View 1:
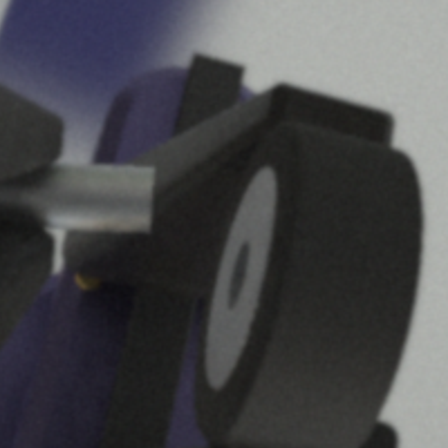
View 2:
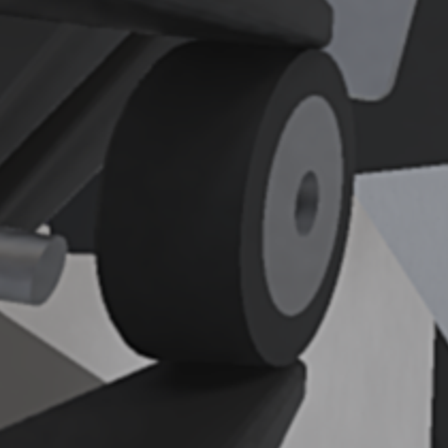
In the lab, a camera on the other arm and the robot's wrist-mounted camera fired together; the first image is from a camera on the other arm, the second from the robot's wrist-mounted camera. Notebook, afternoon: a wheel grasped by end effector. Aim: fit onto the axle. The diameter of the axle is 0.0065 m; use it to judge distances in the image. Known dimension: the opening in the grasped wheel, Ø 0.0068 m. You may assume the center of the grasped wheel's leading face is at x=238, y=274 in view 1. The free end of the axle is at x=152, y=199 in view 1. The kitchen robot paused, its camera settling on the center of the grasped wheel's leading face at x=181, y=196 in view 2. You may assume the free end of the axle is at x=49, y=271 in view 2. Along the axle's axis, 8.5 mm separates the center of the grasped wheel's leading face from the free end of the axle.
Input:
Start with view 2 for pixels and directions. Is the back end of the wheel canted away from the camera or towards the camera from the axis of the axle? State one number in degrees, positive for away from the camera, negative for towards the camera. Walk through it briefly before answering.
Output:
If it were straight, the wheel would be seen about 75° from end-on
It's seen about 65° from end-on
Its back end leans 75 - 65 = 10° towards the camera, so its leading end points away from the camera
Answer: -10

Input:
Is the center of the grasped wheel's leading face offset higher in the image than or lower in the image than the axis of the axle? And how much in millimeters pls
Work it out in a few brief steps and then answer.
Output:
Leading end at x=181, y=196, axle at x=49, y=271
Gap along the axis ≈ 8.5 mm
Pushed straight on, it lands at x=88, y=179
Its miss has a component of 97.7 px up in the image
Scale that way ≈ 10.9 px/mm
Offset = 97.7 / 10.9 = 9.0 mm
Answer: higher, 9.0 mm

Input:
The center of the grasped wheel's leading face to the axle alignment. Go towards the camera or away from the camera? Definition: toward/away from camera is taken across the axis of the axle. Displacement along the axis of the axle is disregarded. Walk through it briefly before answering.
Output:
View 2: leading end at x=181, y=196, axle at x=49, y=271
View 1: leading end at x=238, y=274, axle at x=152, y=199
Let g be the gap along the axis, d the offset away from view 2's camera, and s the offset downward in view 2
s ≈ -9.0 mm
In view 2 it looks 8.6 mm out along the axis: 0.94 g + 0.34 d + 0.02 s = 8.6
In view 1 it looks 6.8 mm across the axis (down is positive): -0.47 d - 0.88 s = 6.8
Solving: g = 8.5 mm, d = 2.4 mm
Answer: towards

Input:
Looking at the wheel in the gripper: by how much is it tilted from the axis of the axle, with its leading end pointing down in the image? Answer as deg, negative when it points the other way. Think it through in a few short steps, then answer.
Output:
Leading end at x=181, y=196
10 mm back along its center line: x=282, y=202
If it were straight, that would be at x=285, y=215
The difference has a component of 11.2 px up in the image
At about 10.11 px/mm, that's 11.2 / 10.11 = 1.1 mm
Its back end leans asin(1.1 / 10) = 6° that way, so its leading end points down in the image
Answer: 6

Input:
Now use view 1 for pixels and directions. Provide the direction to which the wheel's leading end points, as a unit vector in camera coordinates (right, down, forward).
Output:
[-0.90, -0.26, -0.35]

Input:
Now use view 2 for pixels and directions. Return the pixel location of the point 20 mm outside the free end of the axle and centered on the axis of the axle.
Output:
x=272, y=307

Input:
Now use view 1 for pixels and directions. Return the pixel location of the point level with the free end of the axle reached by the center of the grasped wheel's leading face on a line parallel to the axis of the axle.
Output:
x=146, y=272

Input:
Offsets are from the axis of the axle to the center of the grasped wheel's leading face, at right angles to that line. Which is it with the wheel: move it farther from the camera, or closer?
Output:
Move it farther from the camera, 6.0 mm.

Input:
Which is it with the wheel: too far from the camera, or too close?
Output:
Too close to the camera, 6.0 mm.
